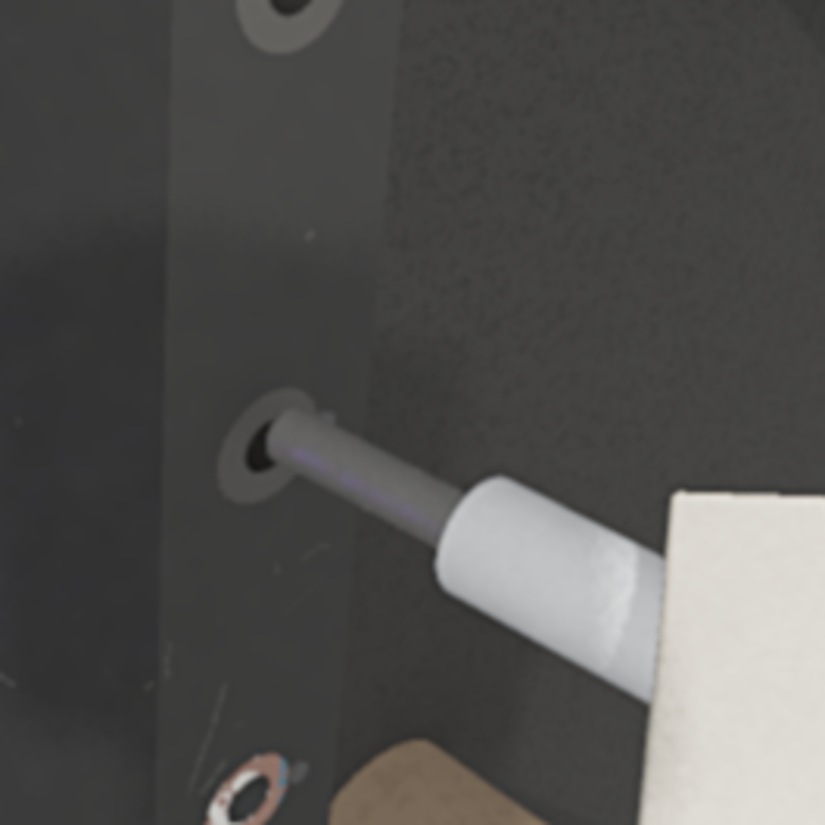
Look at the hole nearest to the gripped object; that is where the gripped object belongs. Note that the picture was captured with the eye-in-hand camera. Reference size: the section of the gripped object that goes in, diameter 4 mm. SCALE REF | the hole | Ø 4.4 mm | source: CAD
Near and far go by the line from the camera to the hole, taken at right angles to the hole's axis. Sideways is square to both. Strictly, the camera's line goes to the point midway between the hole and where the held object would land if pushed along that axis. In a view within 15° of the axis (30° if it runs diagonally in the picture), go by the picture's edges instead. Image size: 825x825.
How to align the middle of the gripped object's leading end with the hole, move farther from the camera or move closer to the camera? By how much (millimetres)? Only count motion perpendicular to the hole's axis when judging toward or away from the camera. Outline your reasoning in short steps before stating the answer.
Leading end at [282, 431], hole at [268, 446]
Gap along the axis ≈ 2.3 mm
Pushed straight in, it lands at [260, 416]
Its miss has a component of 23.4 px closer to the camera
Scale that way ≈ 8.74 px/mm
Offset = 23.4 / 8.74 = 2.7 mm
Final answer: farther, 2.7 mm
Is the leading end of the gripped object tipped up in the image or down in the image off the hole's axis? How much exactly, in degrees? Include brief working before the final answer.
Leading end at [282, 431]
30 mm back along its center line: [627, 614]
If it were straight, that would be at [609, 649]
The difference has a component of 39.1 px up in the image
At about 16.36 px/mm, that's 39.1 / 16.36 = 2.4 mm
Its rear end leans asin(2.4 / 30) = 5° that way, so its leading end points down in the image
Final answer: down, 5°
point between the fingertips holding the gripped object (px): [748, 608]
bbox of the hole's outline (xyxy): [244, 418, 291, 473]
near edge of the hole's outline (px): [252, 435]
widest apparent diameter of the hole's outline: 62 px
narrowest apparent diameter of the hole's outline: 37 px
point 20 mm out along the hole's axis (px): [471, 583]
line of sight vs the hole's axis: 53°
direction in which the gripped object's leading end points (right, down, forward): [-0.79, -0.37, 0.49]
